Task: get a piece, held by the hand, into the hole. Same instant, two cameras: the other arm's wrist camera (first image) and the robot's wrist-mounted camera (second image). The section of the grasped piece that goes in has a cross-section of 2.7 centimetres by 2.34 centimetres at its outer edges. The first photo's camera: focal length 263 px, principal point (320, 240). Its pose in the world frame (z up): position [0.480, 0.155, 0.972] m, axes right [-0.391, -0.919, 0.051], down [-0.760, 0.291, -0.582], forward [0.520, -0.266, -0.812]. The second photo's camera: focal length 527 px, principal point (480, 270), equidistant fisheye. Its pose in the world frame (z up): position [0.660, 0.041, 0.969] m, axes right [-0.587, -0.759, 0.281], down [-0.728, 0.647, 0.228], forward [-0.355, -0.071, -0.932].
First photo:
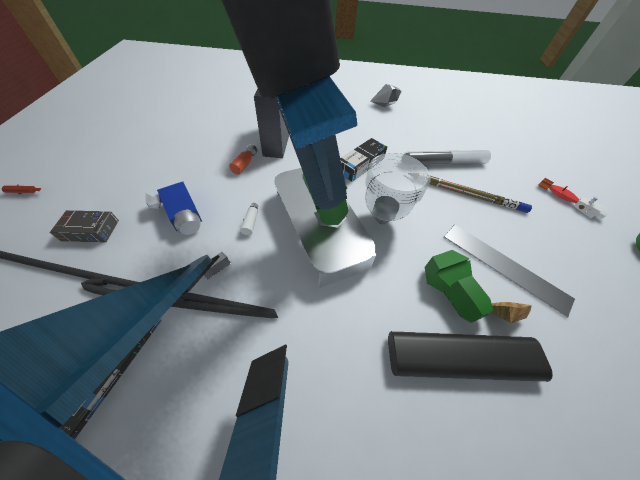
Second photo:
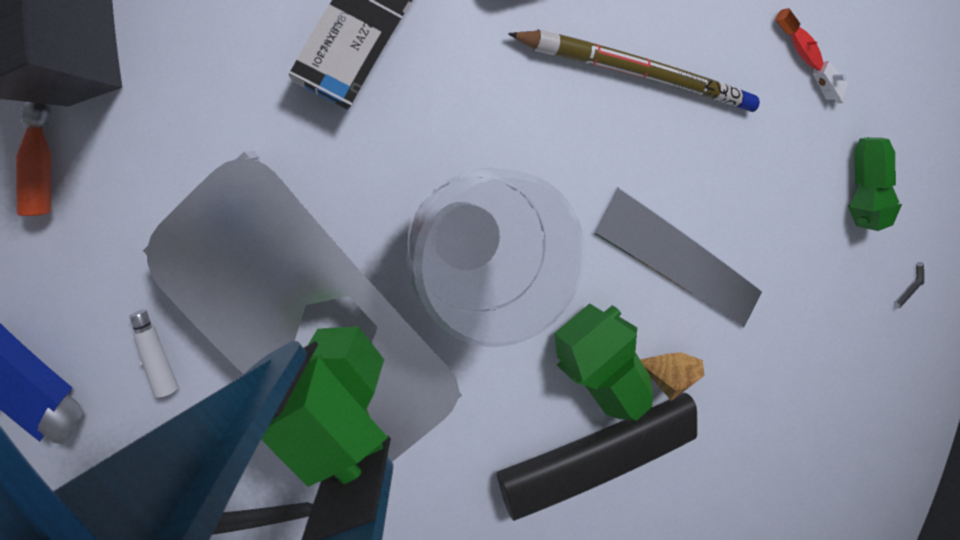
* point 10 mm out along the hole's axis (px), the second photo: (336, 346)
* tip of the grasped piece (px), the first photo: (334, 217)
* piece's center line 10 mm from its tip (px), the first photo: (331, 209)
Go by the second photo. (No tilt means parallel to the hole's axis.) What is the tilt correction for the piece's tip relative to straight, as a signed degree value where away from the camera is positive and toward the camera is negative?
+5°
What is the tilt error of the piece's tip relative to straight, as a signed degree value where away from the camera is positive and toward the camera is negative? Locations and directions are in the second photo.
-5°
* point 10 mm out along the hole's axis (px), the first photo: (331, 207)
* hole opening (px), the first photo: (330, 215)
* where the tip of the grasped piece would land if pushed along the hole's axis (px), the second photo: (347, 346)
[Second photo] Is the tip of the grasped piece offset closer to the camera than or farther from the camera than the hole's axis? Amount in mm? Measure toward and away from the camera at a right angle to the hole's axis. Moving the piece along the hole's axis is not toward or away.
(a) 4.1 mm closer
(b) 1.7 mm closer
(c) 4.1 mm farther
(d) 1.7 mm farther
c
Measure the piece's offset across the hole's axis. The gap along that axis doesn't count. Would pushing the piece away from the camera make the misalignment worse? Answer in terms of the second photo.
Yes
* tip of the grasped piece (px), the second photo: (348, 349)
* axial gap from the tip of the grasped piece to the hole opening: 3.1 mm
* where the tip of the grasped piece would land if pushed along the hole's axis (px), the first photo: (333, 219)
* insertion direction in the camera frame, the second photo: [-0.28, -0.23, 0.93]
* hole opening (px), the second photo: (335, 336)
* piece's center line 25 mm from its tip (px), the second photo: (331, 389)
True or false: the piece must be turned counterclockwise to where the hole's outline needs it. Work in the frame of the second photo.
True
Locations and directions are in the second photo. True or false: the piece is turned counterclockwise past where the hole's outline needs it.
False
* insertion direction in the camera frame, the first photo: [-0.05, 0.58, 0.81]
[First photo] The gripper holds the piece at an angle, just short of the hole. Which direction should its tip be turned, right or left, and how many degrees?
Left, 16 degrees
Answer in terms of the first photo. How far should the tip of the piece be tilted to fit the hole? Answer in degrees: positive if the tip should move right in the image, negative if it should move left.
-16°
